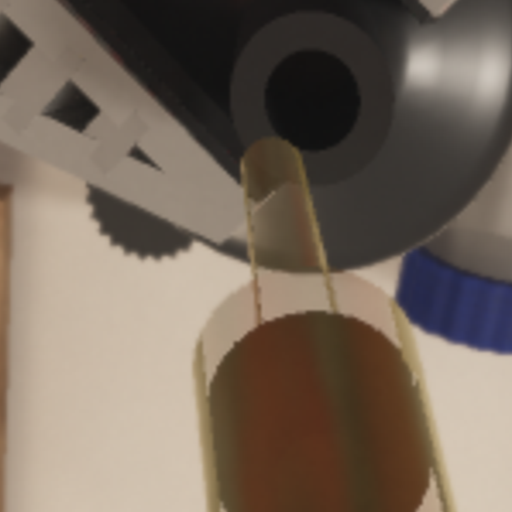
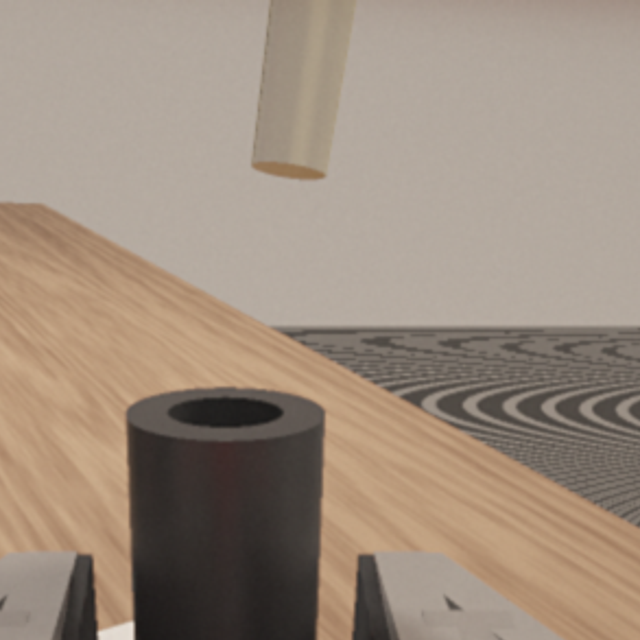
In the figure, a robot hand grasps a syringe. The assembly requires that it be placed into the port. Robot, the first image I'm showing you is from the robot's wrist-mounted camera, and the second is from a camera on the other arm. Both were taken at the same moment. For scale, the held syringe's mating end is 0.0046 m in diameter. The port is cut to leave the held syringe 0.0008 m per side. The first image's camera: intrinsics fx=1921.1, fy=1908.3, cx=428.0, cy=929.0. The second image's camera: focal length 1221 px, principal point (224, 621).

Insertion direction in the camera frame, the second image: [0.00, 0.91, 0.42]

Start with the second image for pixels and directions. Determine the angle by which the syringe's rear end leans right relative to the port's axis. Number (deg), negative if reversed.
7.7
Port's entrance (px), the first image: (312, 100)
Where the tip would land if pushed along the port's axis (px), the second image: (283, 414)
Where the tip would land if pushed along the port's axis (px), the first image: (273, 129)
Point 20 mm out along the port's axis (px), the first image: (316, 163)
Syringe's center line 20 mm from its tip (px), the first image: (303, 352)
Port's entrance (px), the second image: (225, 411)

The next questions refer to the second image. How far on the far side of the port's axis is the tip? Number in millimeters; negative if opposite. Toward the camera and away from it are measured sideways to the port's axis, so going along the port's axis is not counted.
-0.5

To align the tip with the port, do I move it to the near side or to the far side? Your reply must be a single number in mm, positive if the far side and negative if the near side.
0.5

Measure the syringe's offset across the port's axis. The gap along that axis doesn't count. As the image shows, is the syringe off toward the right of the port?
Yes

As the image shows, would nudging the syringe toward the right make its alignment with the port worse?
Yes
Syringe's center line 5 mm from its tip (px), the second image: (304, 61)
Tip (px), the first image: (271, 166)
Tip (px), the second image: (288, 171)

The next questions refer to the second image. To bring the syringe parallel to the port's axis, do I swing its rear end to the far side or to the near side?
Near side

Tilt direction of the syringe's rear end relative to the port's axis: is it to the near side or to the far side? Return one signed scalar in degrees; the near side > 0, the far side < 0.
-15.3
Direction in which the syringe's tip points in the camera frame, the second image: [-0.14, 0.98, 0.17]
